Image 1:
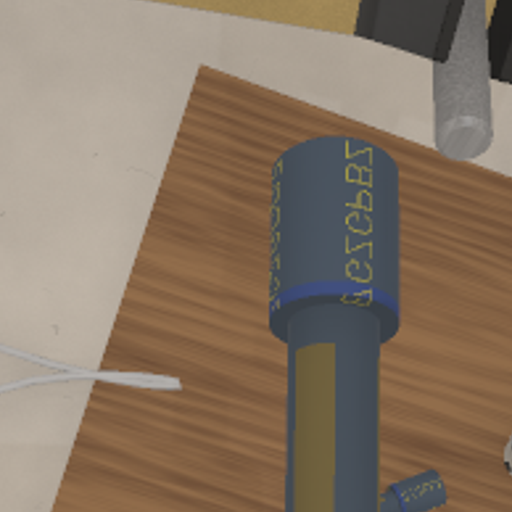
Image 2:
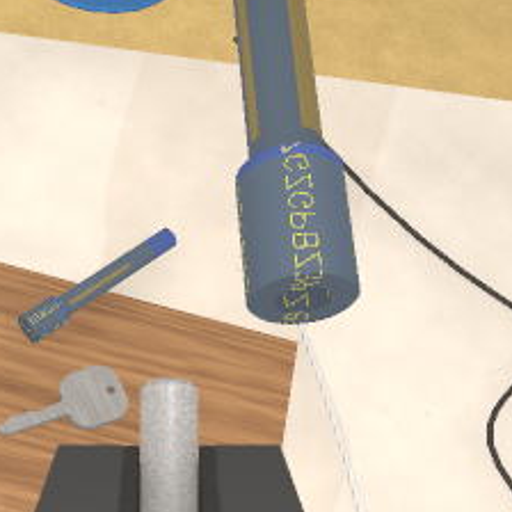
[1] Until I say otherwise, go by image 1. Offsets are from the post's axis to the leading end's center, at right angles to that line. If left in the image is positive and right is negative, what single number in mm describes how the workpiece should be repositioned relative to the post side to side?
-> -14 mm

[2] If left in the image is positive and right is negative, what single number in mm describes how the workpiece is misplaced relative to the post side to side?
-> +14 mm

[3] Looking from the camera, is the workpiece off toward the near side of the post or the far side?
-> Near side

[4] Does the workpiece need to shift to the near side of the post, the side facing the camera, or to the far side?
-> far

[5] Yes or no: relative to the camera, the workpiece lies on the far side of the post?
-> No

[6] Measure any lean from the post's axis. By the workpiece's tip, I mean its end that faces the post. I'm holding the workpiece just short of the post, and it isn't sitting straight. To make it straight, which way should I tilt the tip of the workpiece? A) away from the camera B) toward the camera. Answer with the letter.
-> A

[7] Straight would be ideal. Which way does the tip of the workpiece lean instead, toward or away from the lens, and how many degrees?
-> Toward the lens, 9°
